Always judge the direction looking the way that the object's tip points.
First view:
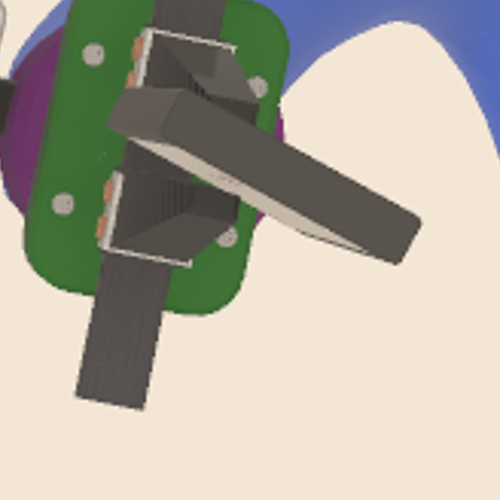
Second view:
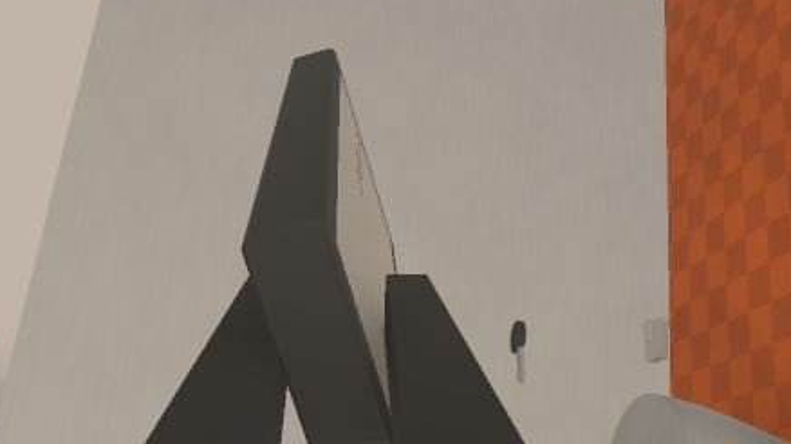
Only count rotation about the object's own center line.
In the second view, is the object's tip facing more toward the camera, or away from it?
away
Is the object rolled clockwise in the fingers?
no
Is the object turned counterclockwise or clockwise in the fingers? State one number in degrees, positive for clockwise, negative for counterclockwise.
-17
